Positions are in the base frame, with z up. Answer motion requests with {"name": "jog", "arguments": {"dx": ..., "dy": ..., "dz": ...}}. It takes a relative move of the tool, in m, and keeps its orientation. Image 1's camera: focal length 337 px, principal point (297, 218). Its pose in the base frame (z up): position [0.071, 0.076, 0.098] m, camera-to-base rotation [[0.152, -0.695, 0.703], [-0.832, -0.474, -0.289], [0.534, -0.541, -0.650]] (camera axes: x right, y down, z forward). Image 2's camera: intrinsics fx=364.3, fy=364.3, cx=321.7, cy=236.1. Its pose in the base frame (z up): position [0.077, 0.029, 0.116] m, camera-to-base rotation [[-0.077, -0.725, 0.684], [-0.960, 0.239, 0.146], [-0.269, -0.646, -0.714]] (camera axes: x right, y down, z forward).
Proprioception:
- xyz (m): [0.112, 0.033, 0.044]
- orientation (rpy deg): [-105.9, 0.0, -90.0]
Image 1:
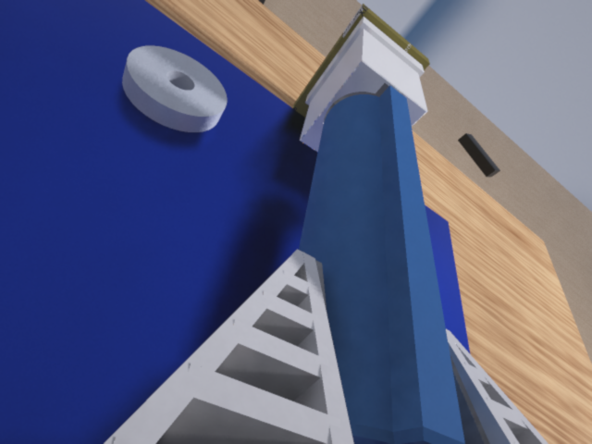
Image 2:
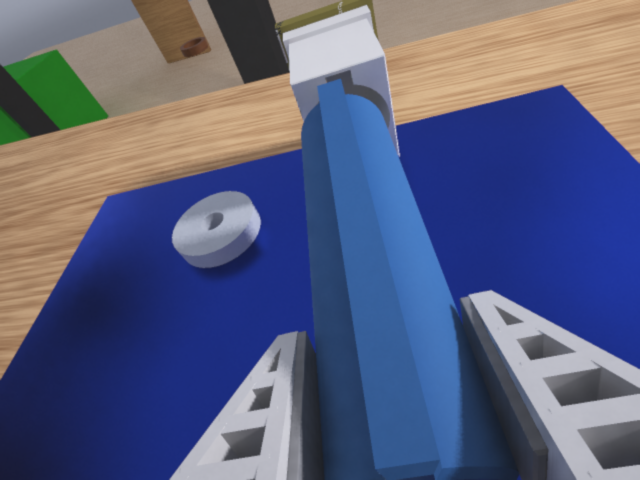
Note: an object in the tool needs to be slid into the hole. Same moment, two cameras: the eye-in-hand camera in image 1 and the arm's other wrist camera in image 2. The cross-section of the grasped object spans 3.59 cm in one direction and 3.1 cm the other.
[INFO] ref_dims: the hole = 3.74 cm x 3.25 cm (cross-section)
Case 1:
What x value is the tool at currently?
0.112
